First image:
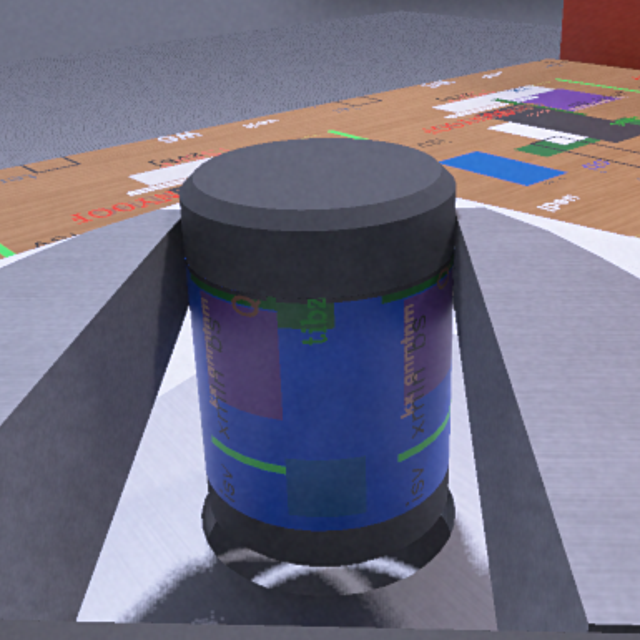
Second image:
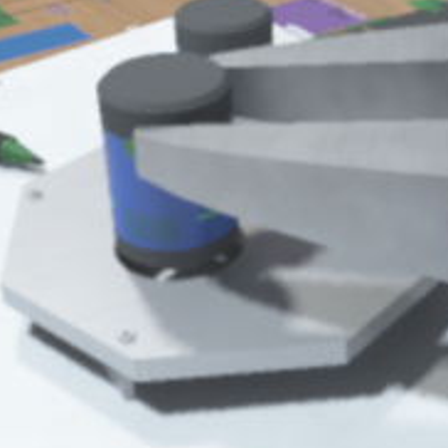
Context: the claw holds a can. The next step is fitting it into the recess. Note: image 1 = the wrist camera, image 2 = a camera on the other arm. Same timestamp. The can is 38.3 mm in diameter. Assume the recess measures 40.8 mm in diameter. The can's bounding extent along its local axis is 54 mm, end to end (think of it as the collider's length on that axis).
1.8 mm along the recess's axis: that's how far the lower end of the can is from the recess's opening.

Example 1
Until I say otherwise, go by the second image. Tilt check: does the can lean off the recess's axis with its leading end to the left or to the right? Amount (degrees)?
0 deg
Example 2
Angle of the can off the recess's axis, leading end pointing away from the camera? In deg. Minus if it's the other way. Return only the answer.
0
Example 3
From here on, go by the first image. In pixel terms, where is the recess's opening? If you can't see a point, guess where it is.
[328, 505]
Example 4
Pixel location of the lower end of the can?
[328, 493]
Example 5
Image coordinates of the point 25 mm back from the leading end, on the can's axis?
[323, 356]
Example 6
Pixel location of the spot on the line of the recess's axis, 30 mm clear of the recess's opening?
[323, 338]
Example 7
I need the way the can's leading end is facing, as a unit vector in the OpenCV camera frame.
[0.03, 0.92, 0.38]
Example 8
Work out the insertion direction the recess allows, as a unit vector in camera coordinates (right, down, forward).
[0.02, 0.93, 0.38]
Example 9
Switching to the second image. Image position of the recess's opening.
[179, 242]
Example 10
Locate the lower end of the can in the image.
[177, 237]
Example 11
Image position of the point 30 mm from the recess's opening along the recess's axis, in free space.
[172, 157]
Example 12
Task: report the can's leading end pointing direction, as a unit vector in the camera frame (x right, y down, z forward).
[0.01, 0.85, 0.52]
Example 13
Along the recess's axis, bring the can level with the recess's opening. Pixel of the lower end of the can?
[177, 242]
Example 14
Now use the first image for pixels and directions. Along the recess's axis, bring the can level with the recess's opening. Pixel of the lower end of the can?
[328, 502]
